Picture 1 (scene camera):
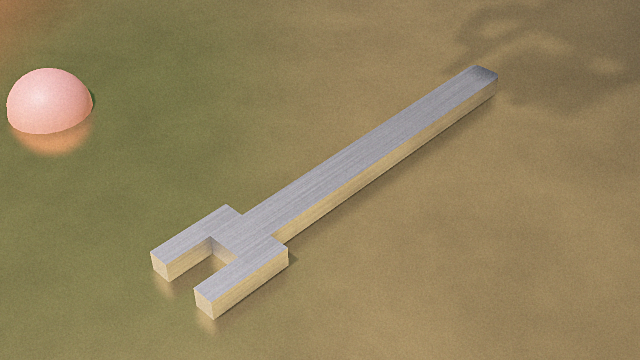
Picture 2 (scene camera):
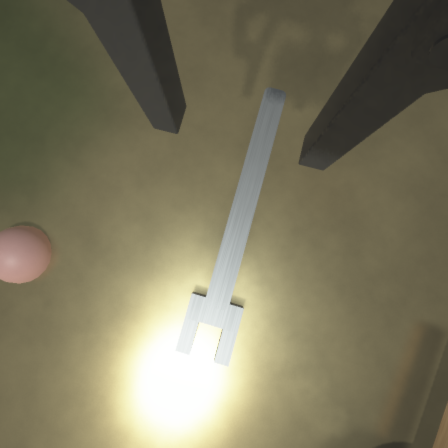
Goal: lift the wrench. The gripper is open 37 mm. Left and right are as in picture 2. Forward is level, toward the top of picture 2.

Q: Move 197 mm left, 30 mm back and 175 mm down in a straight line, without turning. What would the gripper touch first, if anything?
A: The dome
